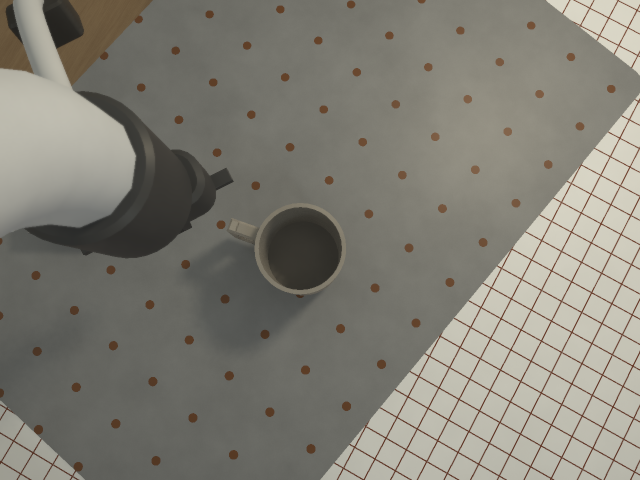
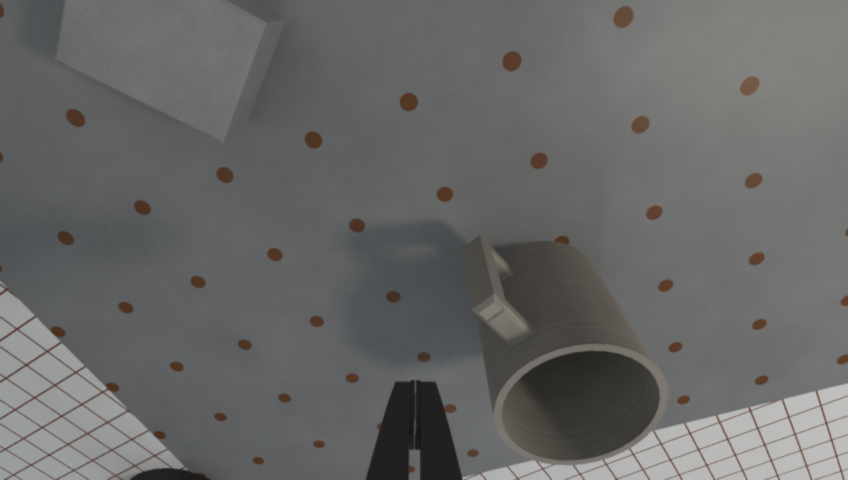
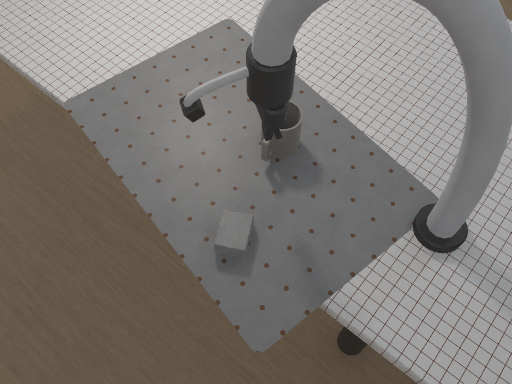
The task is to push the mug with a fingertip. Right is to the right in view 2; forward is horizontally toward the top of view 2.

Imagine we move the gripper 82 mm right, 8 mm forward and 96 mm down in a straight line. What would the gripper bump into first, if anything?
Nothing
